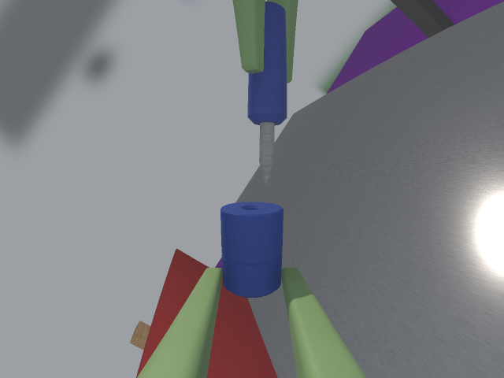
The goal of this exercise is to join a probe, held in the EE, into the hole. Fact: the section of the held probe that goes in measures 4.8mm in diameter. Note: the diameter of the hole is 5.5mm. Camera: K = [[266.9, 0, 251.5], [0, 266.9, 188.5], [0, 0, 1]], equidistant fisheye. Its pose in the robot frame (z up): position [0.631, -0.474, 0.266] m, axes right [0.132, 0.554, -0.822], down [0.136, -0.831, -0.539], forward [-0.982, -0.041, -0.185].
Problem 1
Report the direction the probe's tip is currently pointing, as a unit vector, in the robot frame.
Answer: [0.06, -0.84, -0.54]
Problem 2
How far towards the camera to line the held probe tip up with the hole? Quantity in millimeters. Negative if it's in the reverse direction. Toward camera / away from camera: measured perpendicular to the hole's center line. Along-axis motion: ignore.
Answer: +1.4
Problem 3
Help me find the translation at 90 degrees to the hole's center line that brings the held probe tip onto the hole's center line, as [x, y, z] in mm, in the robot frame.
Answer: [0.7, -2.6, 3.9]
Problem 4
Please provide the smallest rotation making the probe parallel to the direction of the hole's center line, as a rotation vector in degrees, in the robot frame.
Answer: [2, 2, -3]
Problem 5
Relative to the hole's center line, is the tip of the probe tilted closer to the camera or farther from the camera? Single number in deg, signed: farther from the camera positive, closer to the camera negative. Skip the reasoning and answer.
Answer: -4
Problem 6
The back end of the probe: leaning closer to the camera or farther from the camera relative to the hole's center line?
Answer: Farther
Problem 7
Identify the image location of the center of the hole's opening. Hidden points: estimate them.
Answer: (252, 207)
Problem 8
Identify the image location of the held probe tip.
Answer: (266, 184)
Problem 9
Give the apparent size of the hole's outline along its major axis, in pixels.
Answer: 17 px
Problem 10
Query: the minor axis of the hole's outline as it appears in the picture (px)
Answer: 4 px
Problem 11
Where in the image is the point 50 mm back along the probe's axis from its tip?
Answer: (267, 41)
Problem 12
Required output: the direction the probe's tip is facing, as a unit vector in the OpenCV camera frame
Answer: [-0.02, 1.00, 0.07]
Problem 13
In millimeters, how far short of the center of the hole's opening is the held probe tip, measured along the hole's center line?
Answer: 7.5 mm
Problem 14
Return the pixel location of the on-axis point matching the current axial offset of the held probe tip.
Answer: (252, 184)
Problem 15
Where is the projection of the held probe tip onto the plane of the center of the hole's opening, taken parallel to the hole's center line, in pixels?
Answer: (265, 206)
